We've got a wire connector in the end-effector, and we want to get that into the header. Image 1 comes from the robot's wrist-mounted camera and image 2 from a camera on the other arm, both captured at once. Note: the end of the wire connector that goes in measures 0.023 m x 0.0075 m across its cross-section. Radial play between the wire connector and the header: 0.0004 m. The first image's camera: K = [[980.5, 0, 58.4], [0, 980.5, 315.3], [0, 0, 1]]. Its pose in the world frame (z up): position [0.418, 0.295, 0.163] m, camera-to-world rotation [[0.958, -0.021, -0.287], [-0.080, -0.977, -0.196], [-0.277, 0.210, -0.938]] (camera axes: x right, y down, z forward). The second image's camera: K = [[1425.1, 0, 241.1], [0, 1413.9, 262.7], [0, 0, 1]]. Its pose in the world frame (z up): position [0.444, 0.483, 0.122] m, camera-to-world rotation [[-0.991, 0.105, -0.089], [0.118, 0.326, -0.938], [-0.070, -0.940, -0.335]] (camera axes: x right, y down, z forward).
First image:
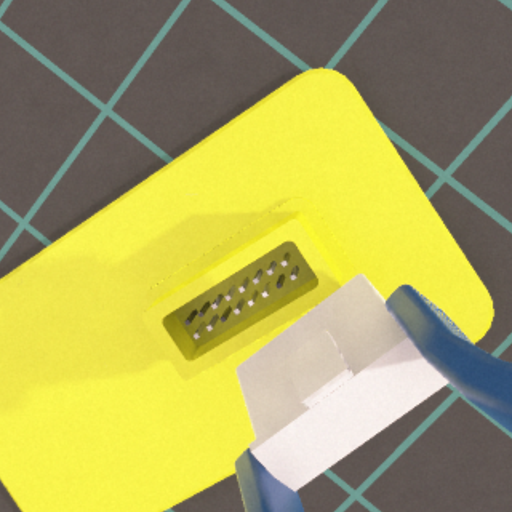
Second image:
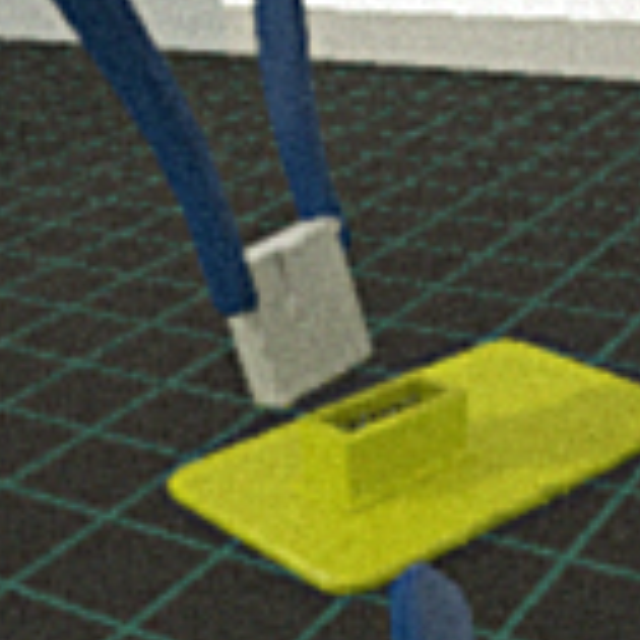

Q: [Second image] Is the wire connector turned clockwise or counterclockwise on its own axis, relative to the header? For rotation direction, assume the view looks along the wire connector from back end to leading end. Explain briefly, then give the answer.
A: Across its leading end, its midline runs from [269, 406] to [360, 352]
Matched to the header, that would run from [264, 405] to [364, 353]
So it's rolled about 6° counterclockwise
Final answer: counterclockwise

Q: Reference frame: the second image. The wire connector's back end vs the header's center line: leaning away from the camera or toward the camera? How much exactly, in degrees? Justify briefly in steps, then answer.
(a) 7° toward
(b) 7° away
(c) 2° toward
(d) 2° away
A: If it were straight, the wire connector would be seen about 66° from end-on
It's seen about 73° from end-on
Its back end leans 73 - 66 = 7° away from the camera, so its leading end points toward the camera
Final answer: b

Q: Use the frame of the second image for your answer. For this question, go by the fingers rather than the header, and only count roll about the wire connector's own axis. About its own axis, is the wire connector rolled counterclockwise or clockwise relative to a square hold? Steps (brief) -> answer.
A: Across its leading end, its midline runs from [269, 406] to [360, 352]
Square in the fingers, that would run from [278, 406] to [350, 353]
So it's rolled about 11° clockwise
Final answer: clockwise

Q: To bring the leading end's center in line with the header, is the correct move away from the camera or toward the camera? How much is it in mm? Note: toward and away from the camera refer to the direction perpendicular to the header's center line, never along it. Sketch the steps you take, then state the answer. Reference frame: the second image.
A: The second image: leading end at [315, 378], header at [383, 404]
The first image: leading end at [311, 339], header at [238, 302]
Let g be the gap along the axis, d the offset away from the second image's camera, and s the offset to the right in the second image
s ≈ -11.5 mm
In the second image it looks 4.9 mm out along the axis: 0.9 g + 0.43 d + 0.01 s = 4.9
In the first image it looks -0.1 mm out along the axis: 0.22 g + 0.92 d + 0.33 s = -0.1
Solving: g = 4.1 mm, d = 3.0 mm
Final answer: toward, 3.0 mm

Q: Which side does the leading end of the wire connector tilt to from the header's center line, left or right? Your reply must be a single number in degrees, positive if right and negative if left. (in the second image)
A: 14

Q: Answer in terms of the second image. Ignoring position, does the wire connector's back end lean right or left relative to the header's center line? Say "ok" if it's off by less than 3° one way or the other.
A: left

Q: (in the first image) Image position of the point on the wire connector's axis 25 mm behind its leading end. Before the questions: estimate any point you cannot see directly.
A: [350, 415]

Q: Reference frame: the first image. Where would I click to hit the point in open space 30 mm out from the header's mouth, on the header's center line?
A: [212, 350]

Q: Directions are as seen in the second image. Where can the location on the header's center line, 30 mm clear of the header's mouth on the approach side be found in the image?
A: [377, 240]

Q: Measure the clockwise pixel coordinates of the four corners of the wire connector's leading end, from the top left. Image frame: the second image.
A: [254, 405], [345, 352], [374, 353], [283, 406]

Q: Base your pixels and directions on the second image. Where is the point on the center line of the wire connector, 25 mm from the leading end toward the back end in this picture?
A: [273, 244]

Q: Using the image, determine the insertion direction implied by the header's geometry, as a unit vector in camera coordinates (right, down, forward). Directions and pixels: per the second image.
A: [0.07, 0.94, 0.34]

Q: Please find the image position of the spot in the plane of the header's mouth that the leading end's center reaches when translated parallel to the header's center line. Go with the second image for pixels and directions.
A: [317, 400]

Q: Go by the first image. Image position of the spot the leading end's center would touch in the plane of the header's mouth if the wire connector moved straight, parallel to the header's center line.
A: [312, 332]
